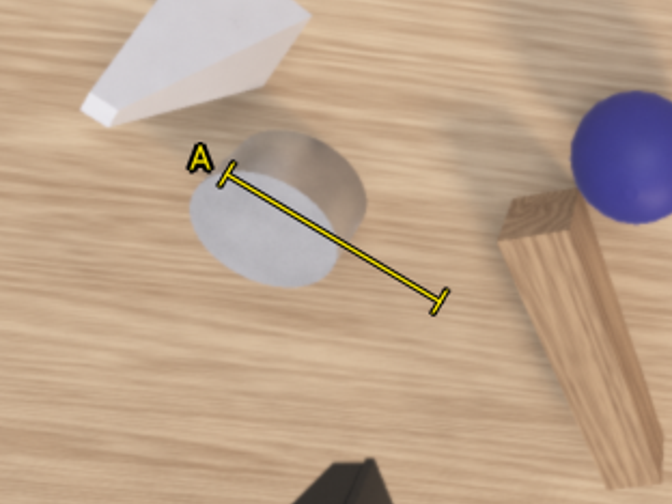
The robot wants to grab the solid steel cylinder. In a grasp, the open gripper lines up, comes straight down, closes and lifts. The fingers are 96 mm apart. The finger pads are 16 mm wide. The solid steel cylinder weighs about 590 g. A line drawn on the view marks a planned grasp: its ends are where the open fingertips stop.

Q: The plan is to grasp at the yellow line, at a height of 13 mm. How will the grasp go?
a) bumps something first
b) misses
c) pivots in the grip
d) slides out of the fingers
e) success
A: a
